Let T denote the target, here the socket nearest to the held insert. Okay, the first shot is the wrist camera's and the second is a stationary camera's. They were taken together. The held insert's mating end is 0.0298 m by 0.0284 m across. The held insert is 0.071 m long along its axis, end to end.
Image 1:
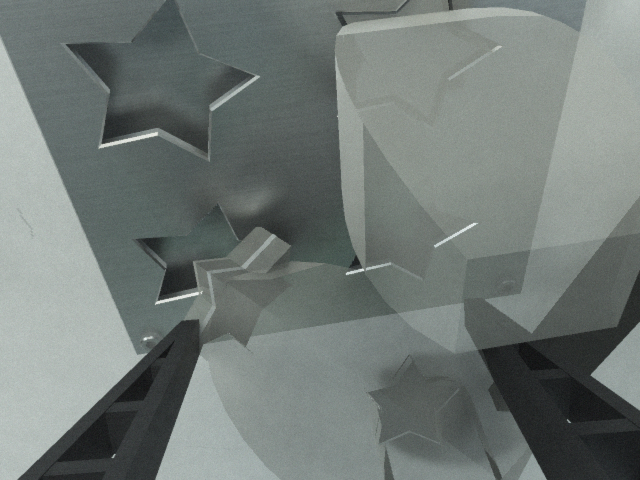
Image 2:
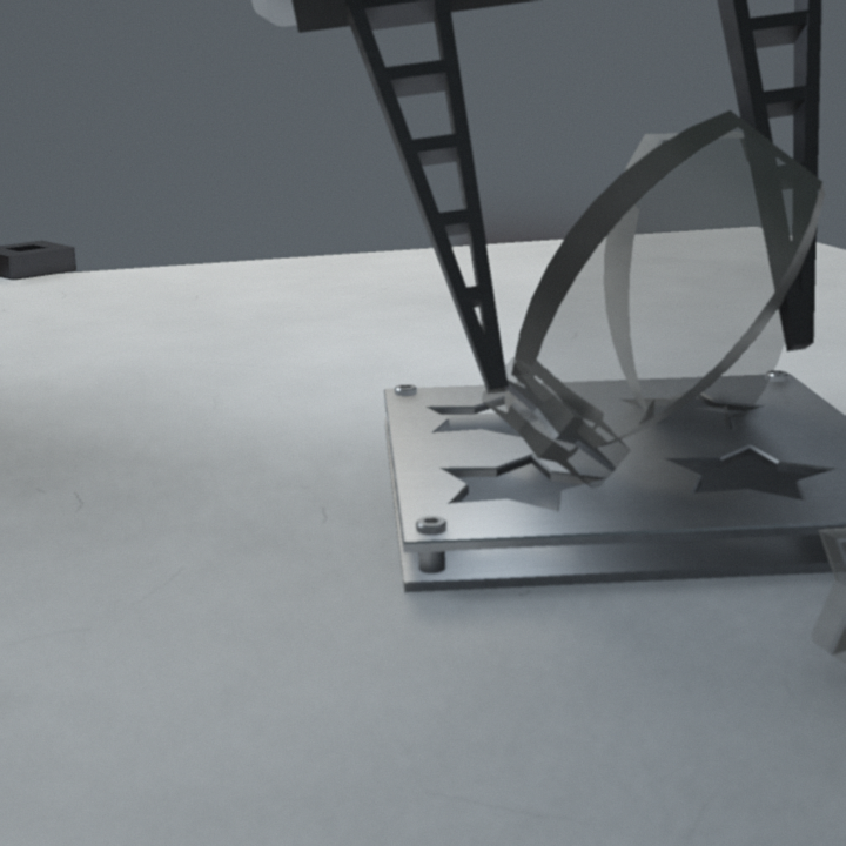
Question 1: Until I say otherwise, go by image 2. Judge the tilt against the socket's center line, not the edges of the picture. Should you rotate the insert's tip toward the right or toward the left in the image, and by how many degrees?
Toward the right, 39°
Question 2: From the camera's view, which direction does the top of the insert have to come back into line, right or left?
Left
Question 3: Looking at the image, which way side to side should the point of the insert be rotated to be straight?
Right
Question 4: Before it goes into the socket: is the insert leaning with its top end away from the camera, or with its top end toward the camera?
away
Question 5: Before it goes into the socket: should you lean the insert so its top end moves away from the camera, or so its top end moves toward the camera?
toward
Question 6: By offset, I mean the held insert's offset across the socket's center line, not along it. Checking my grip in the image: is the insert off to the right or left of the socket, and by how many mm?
Right, 4 mm
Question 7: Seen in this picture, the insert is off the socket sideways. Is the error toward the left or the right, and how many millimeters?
Toward the right, 4 mm
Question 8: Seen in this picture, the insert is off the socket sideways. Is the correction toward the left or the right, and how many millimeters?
Toward the left, 4 mm
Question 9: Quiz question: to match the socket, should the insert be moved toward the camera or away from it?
Toward it
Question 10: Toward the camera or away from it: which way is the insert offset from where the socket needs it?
Away
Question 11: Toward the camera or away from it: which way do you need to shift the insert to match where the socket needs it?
Toward
